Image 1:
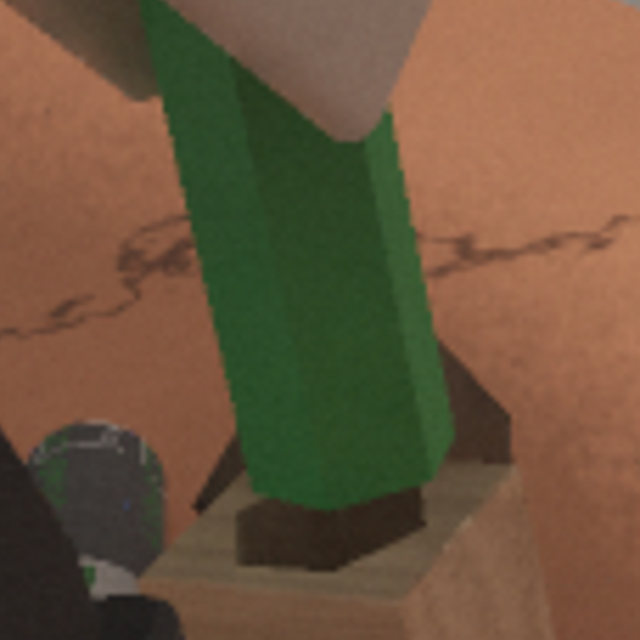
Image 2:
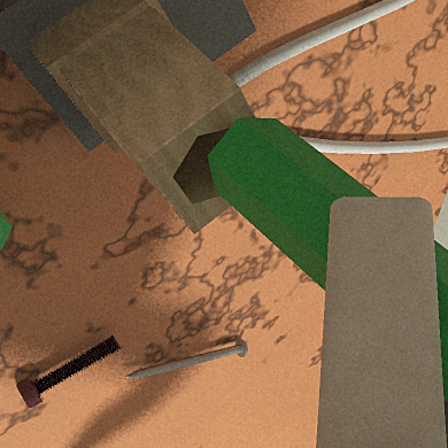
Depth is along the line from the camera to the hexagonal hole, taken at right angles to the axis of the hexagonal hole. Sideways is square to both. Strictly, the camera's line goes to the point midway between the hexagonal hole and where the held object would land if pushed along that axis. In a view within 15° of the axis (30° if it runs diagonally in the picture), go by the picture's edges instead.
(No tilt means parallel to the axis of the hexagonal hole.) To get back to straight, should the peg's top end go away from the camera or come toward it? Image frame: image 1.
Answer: Toward

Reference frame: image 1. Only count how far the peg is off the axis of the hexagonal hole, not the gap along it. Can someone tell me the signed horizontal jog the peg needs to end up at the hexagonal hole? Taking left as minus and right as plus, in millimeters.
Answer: -3.6 mm

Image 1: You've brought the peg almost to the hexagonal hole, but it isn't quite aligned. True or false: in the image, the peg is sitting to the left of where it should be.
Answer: False

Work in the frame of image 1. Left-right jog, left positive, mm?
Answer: 3.6 mm

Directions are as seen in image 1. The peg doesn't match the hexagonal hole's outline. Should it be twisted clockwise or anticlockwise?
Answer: anticlockwise

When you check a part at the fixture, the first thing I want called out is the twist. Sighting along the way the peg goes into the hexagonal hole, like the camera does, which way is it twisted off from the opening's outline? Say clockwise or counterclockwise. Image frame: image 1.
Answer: clockwise

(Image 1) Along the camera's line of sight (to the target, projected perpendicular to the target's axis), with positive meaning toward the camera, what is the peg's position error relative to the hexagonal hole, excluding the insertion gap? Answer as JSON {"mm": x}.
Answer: {"mm": -5.1}

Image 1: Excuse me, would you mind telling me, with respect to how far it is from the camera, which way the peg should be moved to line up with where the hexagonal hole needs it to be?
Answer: Nearer the camera

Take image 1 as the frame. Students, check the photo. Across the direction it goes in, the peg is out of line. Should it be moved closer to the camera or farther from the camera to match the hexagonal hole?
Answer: Closer
